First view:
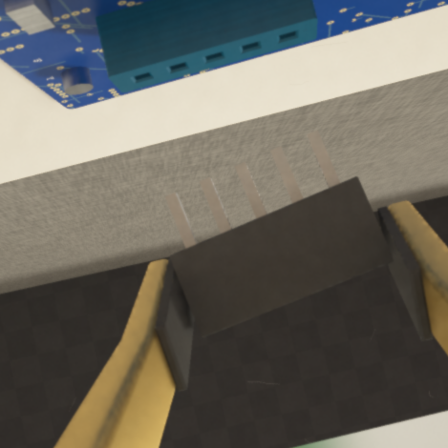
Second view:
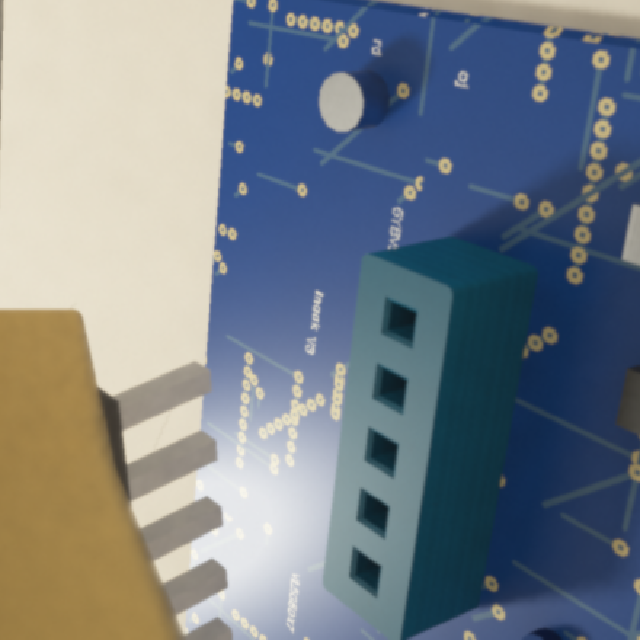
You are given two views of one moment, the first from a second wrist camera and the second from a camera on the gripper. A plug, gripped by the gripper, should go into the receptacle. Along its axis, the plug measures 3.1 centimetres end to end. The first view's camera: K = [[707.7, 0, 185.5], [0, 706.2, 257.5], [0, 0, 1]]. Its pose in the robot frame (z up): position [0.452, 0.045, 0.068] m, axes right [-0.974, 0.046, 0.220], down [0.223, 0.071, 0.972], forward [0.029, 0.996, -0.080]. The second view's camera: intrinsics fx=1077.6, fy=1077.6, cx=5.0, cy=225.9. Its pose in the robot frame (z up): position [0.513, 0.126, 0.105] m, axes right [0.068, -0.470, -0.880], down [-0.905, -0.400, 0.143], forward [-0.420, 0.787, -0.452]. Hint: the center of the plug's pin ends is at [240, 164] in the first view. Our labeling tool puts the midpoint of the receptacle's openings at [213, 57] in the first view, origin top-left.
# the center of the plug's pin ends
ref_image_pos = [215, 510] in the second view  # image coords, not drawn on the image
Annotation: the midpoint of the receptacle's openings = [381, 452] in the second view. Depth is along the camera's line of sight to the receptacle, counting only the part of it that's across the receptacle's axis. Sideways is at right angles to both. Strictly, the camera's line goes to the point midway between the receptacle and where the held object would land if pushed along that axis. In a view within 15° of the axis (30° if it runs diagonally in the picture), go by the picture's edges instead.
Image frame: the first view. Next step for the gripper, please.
Swing the plug's back end 9.3° left, pivoting on its leading end. Then guide it straight in.
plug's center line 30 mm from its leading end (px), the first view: [295, 297]
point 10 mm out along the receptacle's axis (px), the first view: [224, 102]
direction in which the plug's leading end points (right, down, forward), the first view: [-0.37, -0.92, 0.10]
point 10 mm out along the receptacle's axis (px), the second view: [314, 474]
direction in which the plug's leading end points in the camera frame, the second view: [0.87, -0.29, 0.39]
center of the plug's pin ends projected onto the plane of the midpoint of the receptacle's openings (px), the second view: [381, 455]
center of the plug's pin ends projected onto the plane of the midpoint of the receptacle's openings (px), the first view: [215, 57]
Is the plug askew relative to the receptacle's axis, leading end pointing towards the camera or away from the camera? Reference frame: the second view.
towards
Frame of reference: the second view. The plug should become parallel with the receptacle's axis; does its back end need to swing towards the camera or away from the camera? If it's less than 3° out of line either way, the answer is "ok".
towards
